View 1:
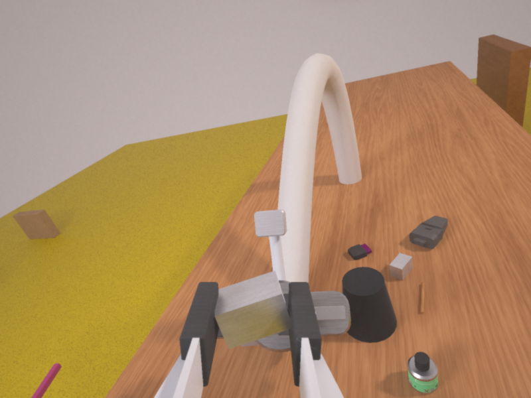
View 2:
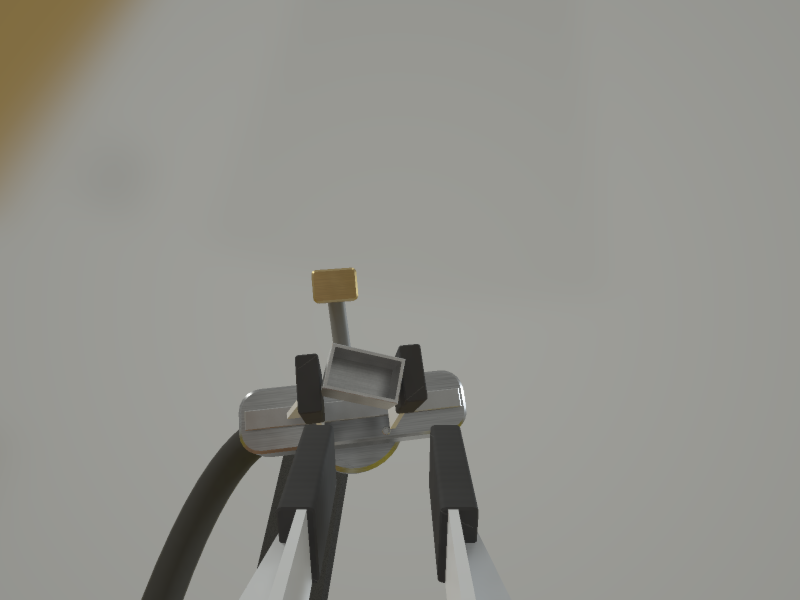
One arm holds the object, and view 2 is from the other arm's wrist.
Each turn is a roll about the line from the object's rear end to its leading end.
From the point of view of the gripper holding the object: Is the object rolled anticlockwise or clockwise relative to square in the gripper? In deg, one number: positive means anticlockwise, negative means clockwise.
17
